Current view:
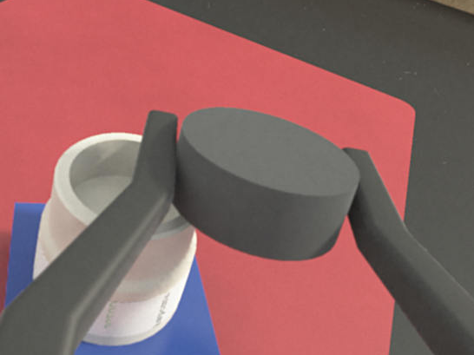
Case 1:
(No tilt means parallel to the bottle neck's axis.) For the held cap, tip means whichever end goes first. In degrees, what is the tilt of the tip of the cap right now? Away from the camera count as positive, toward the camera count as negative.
-12°
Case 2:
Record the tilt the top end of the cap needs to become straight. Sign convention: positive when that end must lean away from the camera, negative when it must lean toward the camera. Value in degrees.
-12°
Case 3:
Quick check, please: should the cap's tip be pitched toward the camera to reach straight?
No
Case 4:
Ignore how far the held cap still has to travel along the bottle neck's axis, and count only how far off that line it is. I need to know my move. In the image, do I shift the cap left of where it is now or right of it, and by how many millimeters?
Left of it, 33 mm
